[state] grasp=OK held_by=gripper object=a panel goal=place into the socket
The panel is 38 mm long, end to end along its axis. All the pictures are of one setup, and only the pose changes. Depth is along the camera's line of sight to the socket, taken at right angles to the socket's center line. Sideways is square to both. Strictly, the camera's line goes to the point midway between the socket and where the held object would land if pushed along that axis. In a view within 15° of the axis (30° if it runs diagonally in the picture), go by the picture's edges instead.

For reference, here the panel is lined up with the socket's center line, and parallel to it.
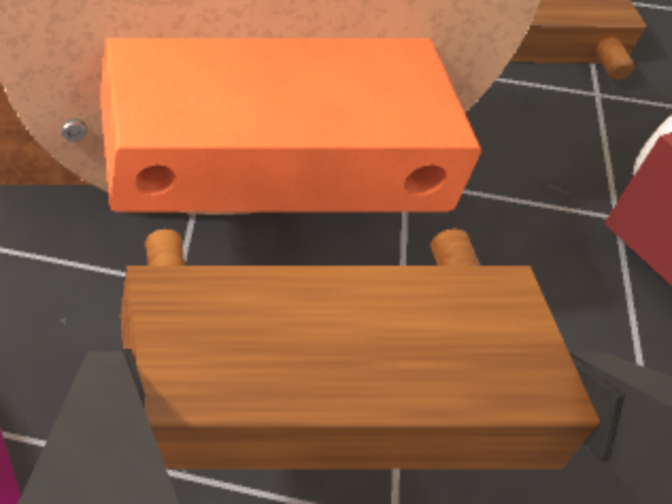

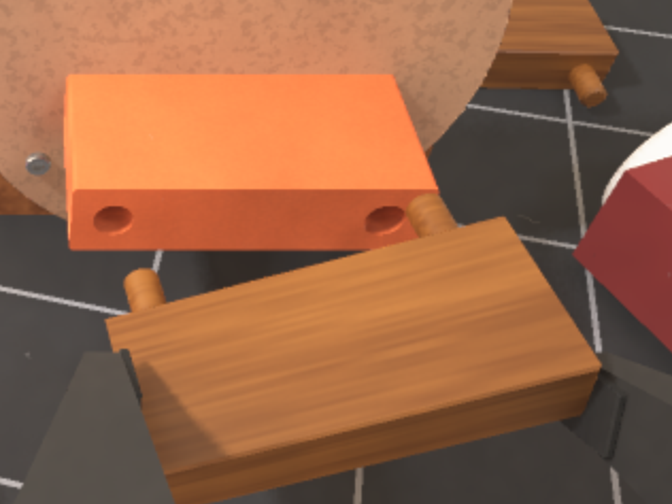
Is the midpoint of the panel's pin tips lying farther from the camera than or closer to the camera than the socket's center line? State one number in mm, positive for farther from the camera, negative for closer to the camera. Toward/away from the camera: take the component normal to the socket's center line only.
-2.2
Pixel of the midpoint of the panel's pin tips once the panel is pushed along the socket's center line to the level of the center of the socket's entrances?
[270, 205]
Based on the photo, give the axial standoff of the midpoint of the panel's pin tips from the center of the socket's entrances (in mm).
8.0 mm

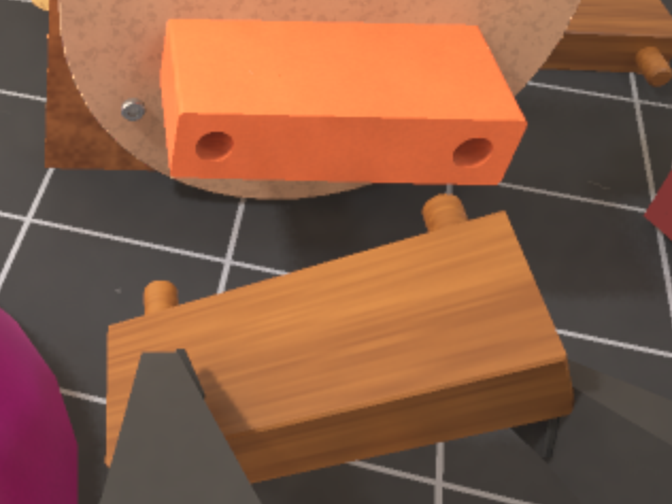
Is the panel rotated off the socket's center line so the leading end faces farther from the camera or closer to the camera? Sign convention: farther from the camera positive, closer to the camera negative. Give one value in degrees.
4
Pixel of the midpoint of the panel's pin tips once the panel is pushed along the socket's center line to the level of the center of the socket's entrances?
[272, 152]
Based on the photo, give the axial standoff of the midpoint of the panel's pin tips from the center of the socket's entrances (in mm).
24.2 mm

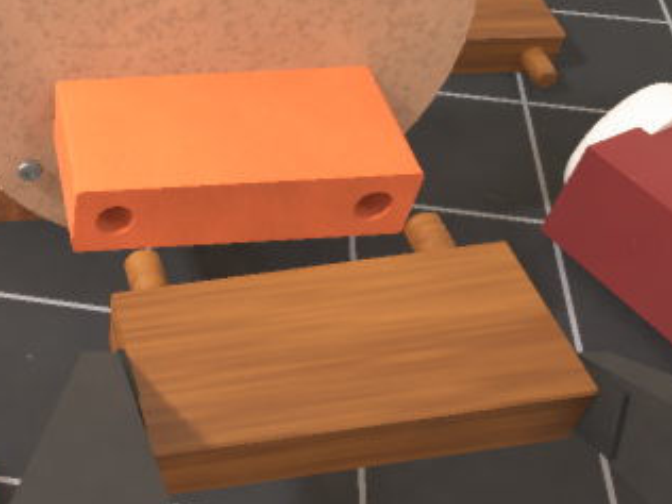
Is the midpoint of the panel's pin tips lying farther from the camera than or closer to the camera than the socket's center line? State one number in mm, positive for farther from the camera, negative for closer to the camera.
-5.6
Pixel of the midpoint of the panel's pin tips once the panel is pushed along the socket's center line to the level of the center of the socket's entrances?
[261, 183]
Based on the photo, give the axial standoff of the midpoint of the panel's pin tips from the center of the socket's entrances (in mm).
13.2 mm

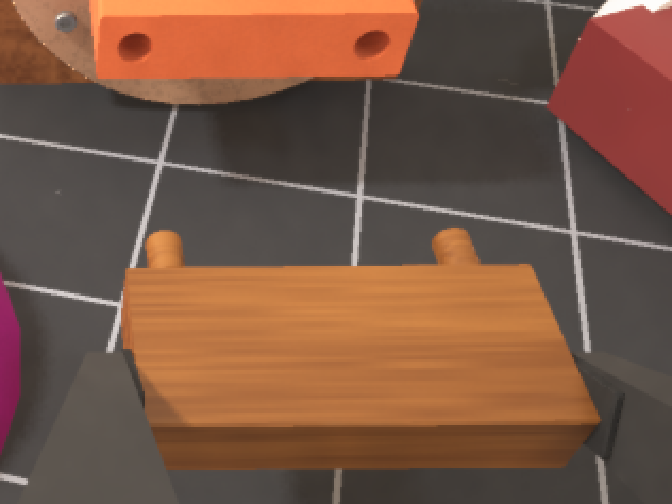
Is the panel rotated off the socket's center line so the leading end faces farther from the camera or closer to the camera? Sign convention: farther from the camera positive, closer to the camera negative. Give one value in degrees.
0
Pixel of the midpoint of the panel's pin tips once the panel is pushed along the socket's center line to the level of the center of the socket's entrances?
[255, 46]
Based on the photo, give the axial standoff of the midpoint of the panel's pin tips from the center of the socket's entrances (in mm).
49.7 mm
